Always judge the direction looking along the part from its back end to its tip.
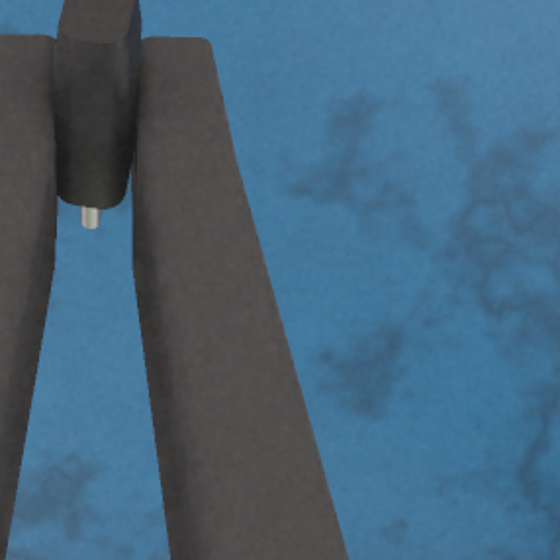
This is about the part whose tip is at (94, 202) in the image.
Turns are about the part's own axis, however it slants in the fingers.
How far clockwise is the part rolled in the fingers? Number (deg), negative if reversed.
9.4
